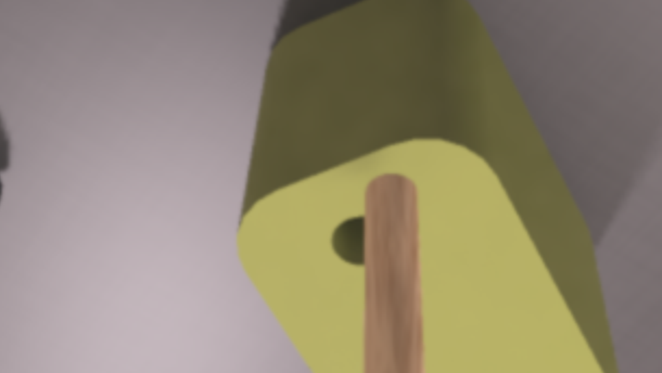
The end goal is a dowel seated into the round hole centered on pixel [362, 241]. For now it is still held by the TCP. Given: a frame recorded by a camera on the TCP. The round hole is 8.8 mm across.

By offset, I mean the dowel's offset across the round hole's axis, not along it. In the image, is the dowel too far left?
No

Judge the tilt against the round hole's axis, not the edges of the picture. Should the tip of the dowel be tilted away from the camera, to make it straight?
Yes

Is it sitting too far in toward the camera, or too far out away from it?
Too far in toward the camera

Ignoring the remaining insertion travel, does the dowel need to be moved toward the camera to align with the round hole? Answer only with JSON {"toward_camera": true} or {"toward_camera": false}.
{"toward_camera": false}

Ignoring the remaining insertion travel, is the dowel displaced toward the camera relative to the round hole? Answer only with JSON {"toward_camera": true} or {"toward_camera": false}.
{"toward_camera": true}
